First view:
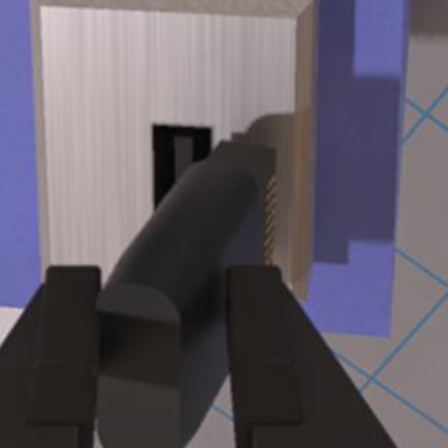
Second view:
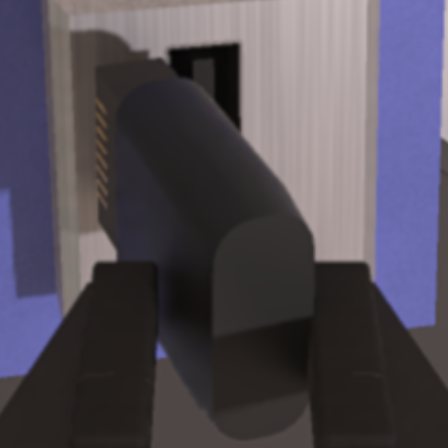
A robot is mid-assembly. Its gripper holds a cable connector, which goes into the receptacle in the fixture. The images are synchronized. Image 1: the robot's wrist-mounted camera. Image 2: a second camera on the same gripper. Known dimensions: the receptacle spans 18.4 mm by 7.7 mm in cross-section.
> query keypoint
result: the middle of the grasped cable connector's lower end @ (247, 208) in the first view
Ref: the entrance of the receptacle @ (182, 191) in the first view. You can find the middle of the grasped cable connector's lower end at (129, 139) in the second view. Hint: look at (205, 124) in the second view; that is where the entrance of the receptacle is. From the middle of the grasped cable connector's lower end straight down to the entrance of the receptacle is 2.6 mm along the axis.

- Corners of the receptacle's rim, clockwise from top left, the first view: (151, 123), (212, 127), (212, 258), (153, 254)
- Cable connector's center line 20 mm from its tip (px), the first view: (196, 287)
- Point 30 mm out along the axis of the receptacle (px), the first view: (137, 315)
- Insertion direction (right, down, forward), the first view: [0.15, -0.31, 0.94]
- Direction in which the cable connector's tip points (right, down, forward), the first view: [0.31, -0.31, 0.90]
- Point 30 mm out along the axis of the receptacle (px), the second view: (262, 266)
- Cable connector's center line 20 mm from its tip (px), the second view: (191, 227)
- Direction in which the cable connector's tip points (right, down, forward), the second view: [-0.37, -0.31, 0.88]
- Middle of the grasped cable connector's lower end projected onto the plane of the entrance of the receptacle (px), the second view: (125, 128)
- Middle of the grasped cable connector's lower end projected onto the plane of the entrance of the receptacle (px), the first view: (249, 199)
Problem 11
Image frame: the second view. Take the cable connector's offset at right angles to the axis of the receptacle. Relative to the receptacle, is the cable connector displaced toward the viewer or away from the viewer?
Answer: Toward the viewer
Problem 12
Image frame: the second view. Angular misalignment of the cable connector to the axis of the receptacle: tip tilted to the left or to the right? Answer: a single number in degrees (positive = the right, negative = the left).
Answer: -9
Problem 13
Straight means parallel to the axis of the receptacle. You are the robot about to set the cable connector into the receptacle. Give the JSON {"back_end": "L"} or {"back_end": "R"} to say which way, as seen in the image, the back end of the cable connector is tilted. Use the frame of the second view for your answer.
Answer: {"back_end": "R"}
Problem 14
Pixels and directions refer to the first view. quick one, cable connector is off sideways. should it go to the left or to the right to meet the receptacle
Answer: to the left
